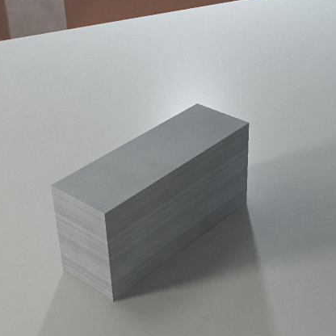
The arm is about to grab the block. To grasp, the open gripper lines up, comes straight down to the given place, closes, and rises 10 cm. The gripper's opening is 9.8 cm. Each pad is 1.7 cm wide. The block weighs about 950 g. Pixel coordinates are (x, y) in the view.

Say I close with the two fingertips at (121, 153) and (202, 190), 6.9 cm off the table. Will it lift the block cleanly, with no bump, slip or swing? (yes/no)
yes
